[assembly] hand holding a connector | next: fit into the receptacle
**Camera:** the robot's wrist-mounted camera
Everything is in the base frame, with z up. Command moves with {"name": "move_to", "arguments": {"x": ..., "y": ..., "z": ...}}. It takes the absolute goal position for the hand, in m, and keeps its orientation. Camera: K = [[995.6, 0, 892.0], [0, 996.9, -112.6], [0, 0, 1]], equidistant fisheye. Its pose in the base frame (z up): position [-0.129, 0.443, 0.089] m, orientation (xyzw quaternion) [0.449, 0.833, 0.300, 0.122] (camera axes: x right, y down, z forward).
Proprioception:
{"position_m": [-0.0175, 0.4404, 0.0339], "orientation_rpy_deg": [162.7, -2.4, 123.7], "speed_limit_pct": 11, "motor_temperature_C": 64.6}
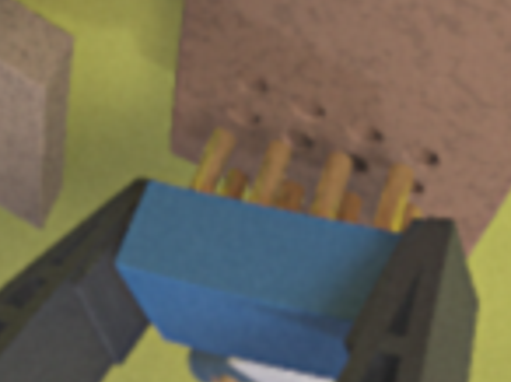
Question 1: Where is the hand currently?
[-0.0175, 0.4404, 0.0339]
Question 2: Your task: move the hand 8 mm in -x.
{"name": "move_to", "arguments": {"x": -0.0255, "y": 0.4404, "z": 0.0339}}
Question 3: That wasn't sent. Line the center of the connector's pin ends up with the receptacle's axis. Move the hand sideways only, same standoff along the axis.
{"name": "move_to", "arguments": {"x": -0.0163, "y": 0.4404, "z": 0.0339}}
